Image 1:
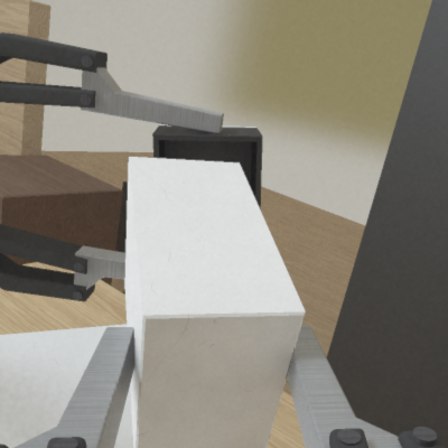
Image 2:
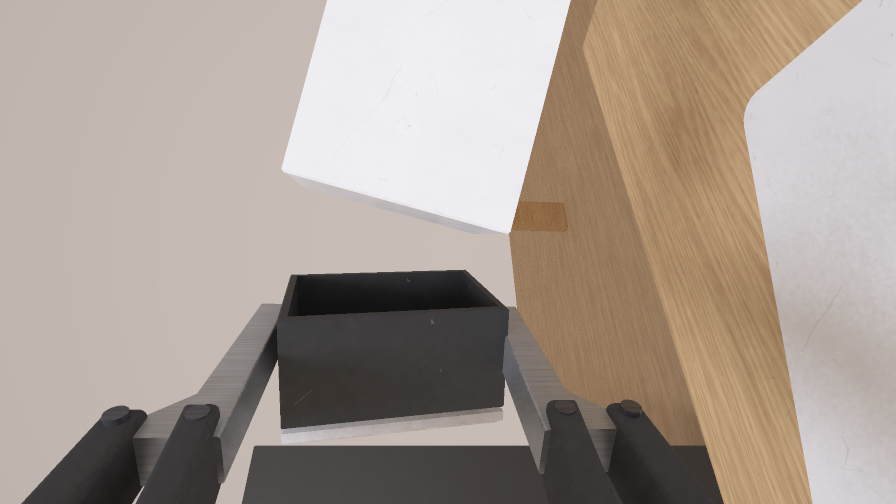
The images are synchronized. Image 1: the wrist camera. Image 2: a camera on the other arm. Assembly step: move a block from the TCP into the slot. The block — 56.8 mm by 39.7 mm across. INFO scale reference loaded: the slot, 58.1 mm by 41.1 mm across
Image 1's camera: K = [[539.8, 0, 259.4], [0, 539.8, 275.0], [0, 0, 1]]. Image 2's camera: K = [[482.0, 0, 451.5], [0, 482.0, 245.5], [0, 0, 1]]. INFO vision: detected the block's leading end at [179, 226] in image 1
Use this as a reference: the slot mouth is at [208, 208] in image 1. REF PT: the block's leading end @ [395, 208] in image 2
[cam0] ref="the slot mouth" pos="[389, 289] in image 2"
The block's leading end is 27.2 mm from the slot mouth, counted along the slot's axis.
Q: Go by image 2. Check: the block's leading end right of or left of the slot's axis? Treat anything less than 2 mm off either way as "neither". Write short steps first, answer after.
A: Tip at [395, 208], slot at [389, 289]
Gap along the axis ≈ 27.2 mm
Pushed straight in, it lands at [394, 301]
Its miss has a component of 4.8 px right
Scale that way ≈ 3.31 px/mm
Offset = 4.8 / 3.31 = 1.5 mm
Answer: neither
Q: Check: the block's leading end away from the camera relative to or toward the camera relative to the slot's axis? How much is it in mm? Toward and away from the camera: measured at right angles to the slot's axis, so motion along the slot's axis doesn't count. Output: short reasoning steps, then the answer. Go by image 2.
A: Image 2: tip at [395, 208], slot at [389, 289]
Image 1: tip at [179, 226], slot at [208, 208]
Let g be the gap along the axis, d the offset away from image 2's camera, and s the offset to the right in image 2
s ≈ 1.5 mm
In image 2 it looks 22.9 mm out along the axis: 0.96 g + 0.29 d = 22.9
In image 1 it looks -11.5 mm across the axis (right is positive): 0.99 d - 0.12 s = -11.5
Solving: g = 27.3 mm, d = -11.4 mm
Answer: Toward, 11.4 mm
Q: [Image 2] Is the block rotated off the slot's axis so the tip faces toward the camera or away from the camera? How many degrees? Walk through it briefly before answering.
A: If it were straight, the block would be seen about 83° from end-on
It's seen about 94° from end-on
Its back end leans 94 - 83 = 11° away from the camera, so its tip points toward the camera
Answer: Toward, 11°
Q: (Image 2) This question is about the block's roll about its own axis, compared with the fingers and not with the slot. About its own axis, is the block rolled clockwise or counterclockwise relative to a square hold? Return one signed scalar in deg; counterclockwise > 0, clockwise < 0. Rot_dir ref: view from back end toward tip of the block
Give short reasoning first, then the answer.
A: Across its tip, its midline runs from [296, 181] to [488, 233]
Square in the fingers, that would run from [294, 180] to [484, 233]
So it's rolled about 7° clockwise
Answer: -7
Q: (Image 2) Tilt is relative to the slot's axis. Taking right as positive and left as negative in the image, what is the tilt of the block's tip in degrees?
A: -14°
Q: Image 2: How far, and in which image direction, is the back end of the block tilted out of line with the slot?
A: 14° to the right
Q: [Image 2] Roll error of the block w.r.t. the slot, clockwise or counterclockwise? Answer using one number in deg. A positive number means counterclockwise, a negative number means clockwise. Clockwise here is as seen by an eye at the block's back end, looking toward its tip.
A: -6
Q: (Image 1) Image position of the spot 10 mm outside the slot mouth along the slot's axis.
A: [208, 214]
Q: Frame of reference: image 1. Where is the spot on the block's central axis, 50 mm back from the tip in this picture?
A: [196, 309]
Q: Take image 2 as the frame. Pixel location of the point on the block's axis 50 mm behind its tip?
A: [440, 38]
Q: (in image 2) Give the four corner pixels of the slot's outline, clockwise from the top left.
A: [297, 276], [461, 271], [498, 306], [287, 316]
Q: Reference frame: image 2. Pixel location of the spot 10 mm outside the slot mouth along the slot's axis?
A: [389, 259]
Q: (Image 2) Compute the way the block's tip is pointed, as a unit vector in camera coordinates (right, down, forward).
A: [-0.25, 0.97, -0.02]
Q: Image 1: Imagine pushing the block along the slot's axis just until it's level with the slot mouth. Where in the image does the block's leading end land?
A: [182, 208]
